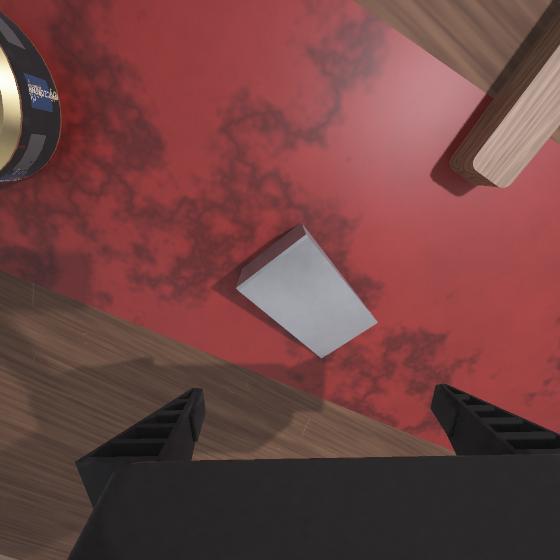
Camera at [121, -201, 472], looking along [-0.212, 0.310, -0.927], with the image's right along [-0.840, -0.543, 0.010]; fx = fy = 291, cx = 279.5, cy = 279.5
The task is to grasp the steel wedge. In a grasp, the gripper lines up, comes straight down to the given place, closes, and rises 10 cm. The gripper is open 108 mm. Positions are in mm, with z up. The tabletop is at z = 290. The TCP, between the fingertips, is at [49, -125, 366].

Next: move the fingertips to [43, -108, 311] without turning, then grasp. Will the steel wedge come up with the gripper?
No.

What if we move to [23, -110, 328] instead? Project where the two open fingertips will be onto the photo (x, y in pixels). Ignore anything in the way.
[244, 387] and [416, 384]

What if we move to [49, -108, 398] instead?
[164, 493] and [443, 488]

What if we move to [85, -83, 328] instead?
[135, 373] and [311, 370]

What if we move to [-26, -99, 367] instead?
[302, 489] and [499, 485]
